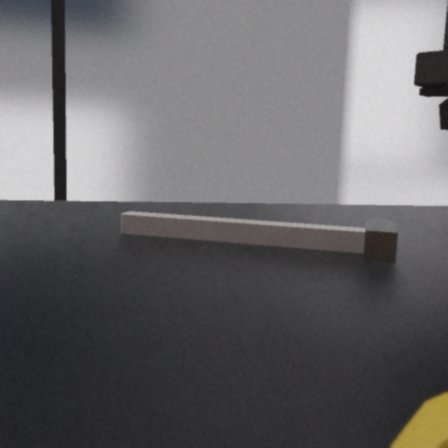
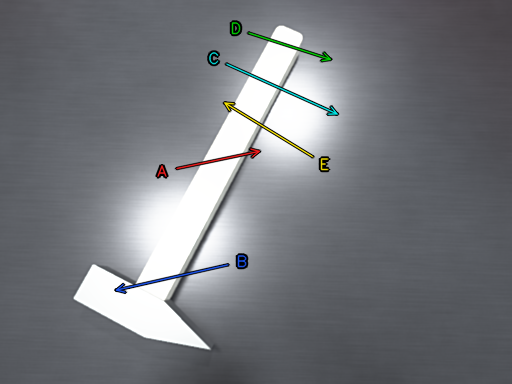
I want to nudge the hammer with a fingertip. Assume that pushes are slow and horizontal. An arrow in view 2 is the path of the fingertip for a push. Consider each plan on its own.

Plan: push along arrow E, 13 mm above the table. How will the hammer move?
It slides, and turns counterclockwise by about 15° (seen from above).

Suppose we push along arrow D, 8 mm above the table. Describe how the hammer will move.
It slides, and turns clockwise by about 15° (seen from above).

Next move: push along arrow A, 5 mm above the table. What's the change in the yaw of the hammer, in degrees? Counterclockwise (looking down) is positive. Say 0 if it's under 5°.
-18

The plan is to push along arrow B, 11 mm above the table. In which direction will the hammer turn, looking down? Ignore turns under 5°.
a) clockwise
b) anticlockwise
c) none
b
